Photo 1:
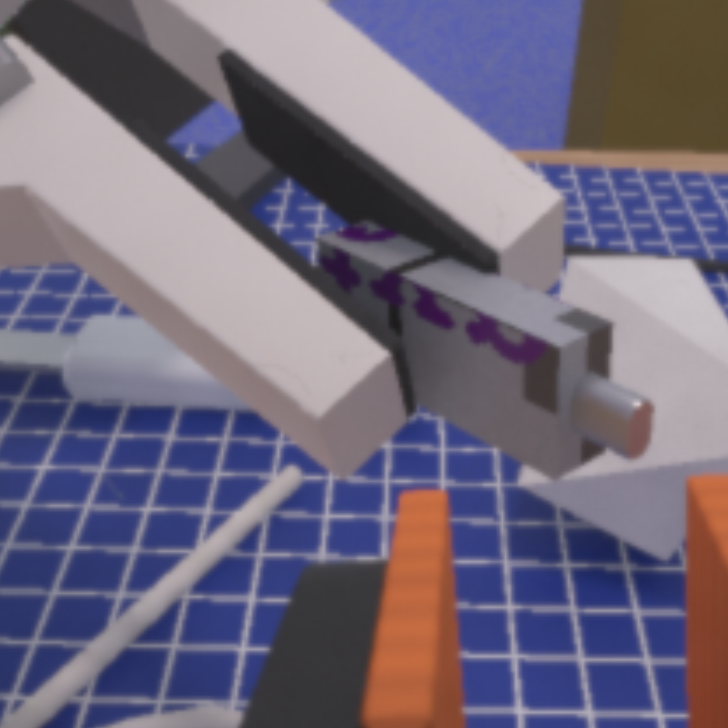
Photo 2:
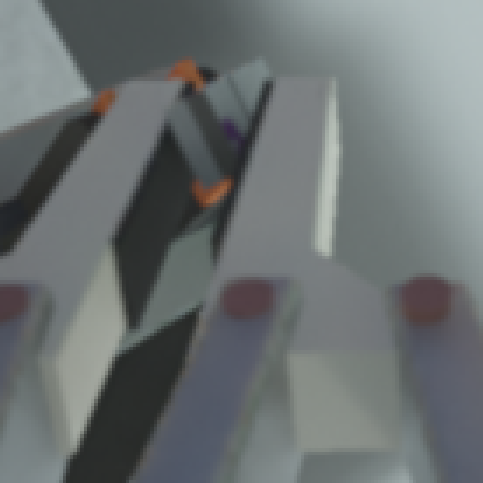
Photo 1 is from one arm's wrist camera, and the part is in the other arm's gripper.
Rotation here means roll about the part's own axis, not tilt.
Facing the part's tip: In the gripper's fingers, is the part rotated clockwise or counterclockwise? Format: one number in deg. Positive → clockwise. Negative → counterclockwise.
25

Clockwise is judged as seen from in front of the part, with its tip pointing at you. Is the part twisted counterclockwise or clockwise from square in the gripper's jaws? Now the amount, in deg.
clockwise, 25°

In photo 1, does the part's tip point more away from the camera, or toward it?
toward

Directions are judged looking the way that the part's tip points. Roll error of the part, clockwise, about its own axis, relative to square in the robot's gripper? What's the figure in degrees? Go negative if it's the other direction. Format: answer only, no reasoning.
-25
